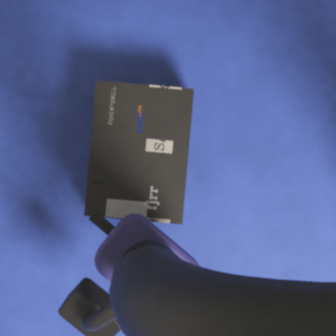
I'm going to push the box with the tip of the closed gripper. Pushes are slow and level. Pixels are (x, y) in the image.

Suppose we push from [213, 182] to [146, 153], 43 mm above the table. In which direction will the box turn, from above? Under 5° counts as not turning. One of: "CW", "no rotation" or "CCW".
no rotation
